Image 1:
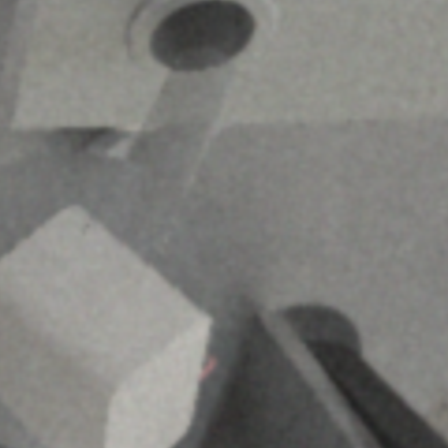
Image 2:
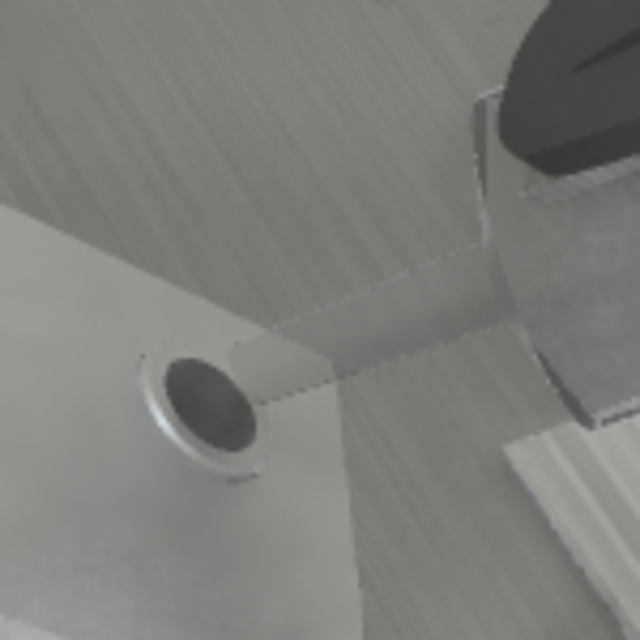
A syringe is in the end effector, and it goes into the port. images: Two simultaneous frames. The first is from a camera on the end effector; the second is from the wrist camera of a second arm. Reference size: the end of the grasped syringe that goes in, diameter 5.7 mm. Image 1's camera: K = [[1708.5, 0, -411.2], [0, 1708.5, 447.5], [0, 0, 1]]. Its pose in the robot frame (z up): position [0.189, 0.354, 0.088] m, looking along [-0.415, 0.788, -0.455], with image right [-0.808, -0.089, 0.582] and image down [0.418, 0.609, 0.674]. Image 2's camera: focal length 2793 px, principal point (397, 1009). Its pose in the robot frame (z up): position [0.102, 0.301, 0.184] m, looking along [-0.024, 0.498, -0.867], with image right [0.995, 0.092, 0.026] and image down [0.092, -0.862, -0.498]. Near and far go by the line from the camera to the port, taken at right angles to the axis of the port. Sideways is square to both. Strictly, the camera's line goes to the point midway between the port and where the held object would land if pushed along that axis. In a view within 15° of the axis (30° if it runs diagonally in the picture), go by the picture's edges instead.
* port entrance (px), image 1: (202, 36)
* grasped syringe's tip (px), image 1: (206, 69)
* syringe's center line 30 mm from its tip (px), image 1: (70, 348)
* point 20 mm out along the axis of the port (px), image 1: (246, 235)
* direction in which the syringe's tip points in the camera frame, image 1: [0.48, -0.75, 0.45]
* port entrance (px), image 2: (211, 404)
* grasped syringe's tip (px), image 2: (243, 376)
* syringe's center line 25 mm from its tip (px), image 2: (574, 252)
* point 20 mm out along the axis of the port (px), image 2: (384, 229)
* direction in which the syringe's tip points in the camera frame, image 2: [-0.91, 0.26, 0.32]
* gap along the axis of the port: 3.6 mm
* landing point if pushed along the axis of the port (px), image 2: (214, 405)
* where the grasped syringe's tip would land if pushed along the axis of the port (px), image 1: (198, 36)

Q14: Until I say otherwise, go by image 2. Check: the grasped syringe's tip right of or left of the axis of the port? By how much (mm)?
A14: right, 0.2 mm

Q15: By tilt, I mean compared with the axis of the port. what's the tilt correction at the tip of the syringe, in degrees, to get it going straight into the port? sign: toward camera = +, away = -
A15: -15.4°

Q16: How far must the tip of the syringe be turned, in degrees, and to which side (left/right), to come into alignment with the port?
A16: 23.0 degrees, right

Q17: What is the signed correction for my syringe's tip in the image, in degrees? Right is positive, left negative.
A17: 23.0°
